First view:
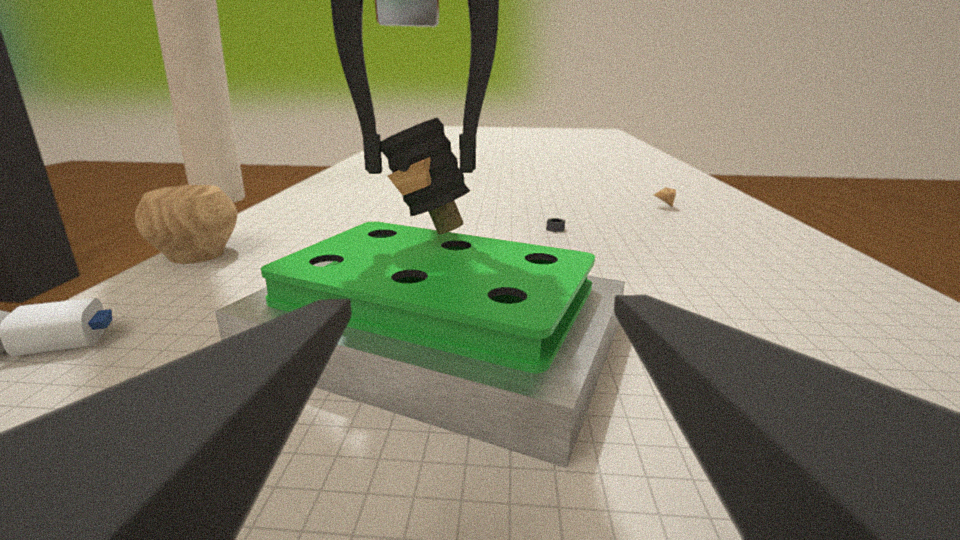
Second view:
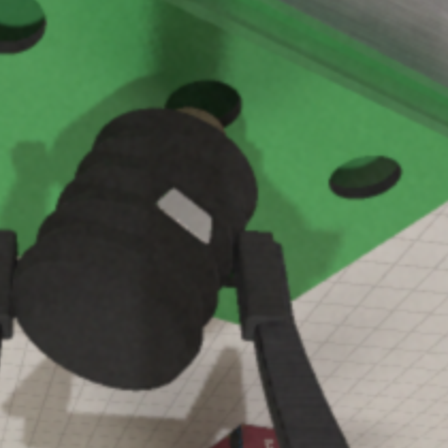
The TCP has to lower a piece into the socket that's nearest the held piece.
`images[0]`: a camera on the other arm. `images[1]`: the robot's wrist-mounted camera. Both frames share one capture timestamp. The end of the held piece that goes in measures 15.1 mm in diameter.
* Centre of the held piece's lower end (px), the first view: (451,228)
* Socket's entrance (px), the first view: (456,245)
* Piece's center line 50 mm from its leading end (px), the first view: (412,138)
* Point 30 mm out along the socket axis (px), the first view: (456,189)
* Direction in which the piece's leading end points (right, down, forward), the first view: [0.38, 0.89, 0.25]
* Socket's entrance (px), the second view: (203,108)
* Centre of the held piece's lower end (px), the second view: (193,136)
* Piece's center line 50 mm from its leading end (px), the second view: (105,310)
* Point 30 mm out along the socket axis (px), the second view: (214,222)
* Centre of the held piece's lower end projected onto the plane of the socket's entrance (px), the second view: (191,105)
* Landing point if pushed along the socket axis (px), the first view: (451,244)

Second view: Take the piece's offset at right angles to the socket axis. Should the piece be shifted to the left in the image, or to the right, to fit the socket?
It should be shifted to the right.

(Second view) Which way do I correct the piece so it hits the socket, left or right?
right

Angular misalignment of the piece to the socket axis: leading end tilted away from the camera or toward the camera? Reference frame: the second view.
Away

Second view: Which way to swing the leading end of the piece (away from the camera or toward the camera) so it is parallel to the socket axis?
Toward

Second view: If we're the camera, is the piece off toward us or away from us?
toward us

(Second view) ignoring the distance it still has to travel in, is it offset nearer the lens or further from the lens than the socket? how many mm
nearer the lens, 1 mm

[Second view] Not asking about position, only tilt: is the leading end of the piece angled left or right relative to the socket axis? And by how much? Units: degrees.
Right, 20.1 degrees

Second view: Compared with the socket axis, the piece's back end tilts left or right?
Left

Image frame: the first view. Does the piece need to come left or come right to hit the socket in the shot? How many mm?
Right, 3 mm

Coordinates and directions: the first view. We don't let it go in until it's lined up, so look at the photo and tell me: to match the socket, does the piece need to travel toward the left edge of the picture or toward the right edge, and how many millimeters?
Toward the right edge, 3 mm
